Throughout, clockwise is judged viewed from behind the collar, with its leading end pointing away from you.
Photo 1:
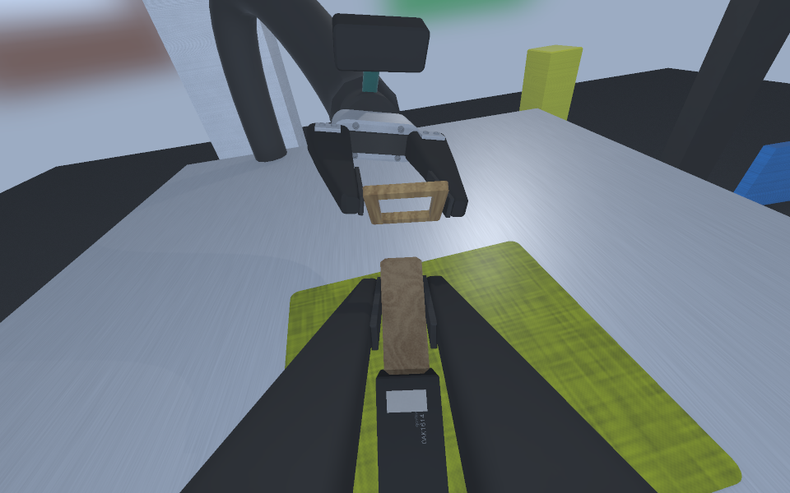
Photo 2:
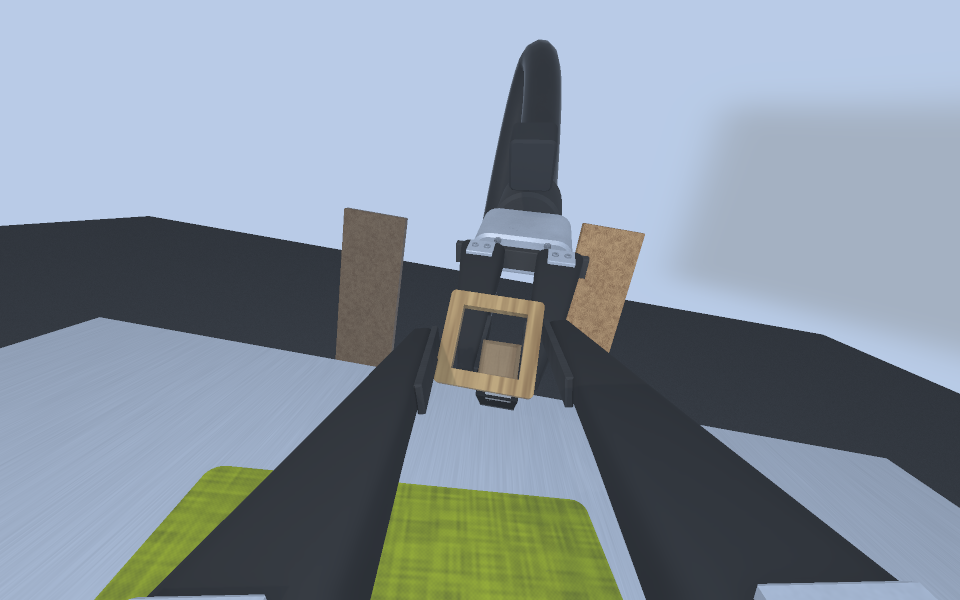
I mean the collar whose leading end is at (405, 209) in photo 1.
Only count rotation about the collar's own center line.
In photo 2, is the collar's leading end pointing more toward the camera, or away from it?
away

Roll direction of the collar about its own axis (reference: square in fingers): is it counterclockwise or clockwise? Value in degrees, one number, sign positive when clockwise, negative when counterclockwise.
13
